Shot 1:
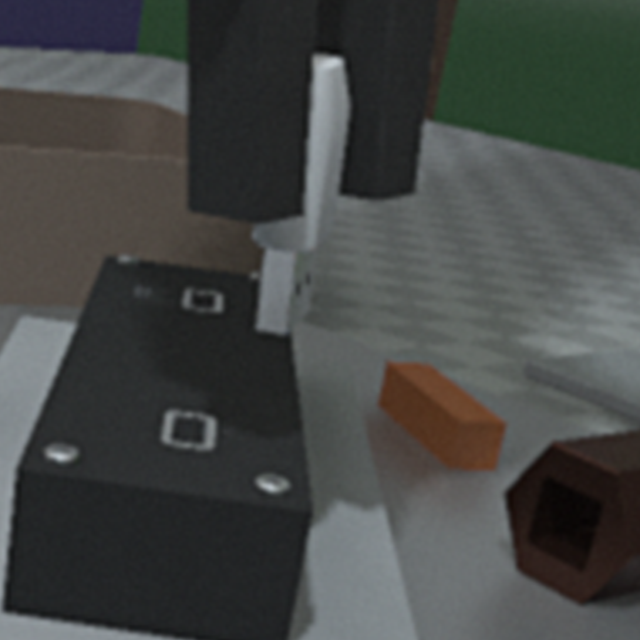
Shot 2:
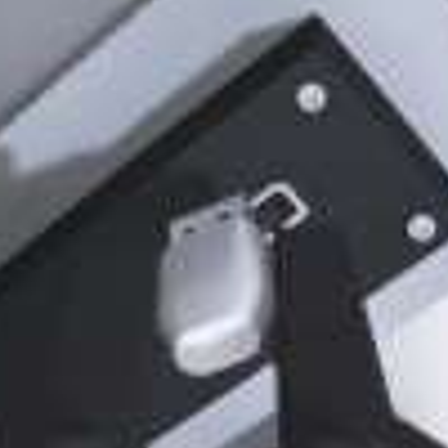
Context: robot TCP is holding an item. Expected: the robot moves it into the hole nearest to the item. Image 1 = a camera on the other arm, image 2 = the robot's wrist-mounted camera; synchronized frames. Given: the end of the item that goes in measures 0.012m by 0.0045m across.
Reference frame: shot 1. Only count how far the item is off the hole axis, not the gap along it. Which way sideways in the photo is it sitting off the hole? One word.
right
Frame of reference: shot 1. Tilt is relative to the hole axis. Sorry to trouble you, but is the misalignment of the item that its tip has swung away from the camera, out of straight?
Yes
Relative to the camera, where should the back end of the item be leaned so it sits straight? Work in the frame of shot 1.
Away from the camera
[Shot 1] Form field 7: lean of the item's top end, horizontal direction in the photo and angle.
Left, 3°
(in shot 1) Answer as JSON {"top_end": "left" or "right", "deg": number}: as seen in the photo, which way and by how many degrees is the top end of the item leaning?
{"top_end": "left", "deg": 3}
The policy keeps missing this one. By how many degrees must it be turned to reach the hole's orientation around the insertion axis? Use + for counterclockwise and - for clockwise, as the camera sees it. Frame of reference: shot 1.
17°
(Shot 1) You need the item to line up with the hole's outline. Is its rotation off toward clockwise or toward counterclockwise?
It's off toward clockwise.
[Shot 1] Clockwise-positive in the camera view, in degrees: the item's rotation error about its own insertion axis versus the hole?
17°
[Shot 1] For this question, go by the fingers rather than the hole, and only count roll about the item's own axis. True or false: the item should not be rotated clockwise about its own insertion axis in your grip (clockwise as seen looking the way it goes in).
False
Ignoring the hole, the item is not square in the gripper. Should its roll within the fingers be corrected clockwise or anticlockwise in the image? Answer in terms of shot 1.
Clockwise
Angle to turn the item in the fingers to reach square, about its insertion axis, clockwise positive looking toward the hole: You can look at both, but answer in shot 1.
+25°
